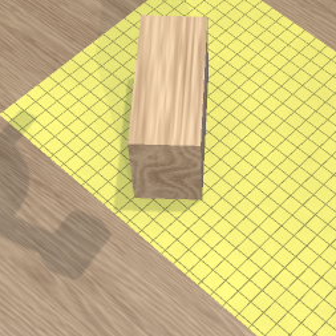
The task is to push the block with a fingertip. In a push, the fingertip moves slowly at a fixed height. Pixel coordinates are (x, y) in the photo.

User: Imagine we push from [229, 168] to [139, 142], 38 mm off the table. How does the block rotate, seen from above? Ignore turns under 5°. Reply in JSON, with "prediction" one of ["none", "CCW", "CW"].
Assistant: {"prediction": "CW"}
